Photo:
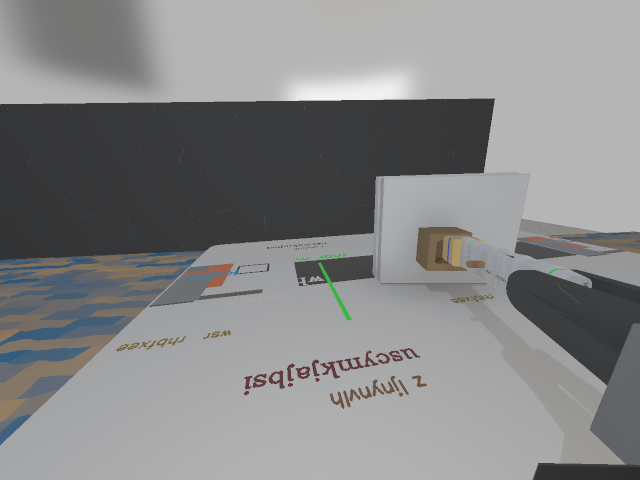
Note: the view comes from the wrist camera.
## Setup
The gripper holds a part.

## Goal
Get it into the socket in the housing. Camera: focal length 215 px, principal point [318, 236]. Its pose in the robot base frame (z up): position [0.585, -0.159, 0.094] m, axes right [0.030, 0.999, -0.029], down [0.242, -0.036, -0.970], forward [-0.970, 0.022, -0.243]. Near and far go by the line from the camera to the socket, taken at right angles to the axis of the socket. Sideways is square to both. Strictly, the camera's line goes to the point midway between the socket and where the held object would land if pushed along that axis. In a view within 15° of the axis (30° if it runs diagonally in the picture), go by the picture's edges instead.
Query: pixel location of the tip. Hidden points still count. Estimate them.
[456, 247]
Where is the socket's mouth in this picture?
[448, 252]
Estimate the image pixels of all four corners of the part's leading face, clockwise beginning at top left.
[444, 235], [470, 236], [468, 259], [442, 258]
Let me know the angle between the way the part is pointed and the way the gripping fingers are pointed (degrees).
11
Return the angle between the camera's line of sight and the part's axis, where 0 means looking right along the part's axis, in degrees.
25
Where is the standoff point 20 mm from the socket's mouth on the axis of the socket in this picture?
[464, 262]
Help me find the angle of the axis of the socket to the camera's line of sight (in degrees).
33
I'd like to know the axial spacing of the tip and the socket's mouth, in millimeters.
5.9
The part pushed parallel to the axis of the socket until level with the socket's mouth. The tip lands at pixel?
[451, 245]
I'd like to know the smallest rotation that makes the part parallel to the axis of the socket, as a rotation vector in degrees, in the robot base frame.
[0, 5, 7]
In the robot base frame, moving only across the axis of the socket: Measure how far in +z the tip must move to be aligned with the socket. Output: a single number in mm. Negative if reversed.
-5.7
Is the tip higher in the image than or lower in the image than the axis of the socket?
Higher
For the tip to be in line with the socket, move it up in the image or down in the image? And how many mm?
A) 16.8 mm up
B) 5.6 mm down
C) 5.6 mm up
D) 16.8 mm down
B
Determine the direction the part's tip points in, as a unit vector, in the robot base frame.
[-0.97, 0.21, -0.09]
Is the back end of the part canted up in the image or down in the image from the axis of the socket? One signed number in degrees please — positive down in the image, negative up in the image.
-1
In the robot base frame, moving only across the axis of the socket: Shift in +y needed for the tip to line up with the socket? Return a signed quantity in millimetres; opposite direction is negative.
-1.4
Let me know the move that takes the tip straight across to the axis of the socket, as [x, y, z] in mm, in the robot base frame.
[-0.1, -1.4, -5.7]
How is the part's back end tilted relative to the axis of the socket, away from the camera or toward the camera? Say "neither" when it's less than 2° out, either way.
Toward
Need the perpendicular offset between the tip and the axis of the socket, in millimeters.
5.9
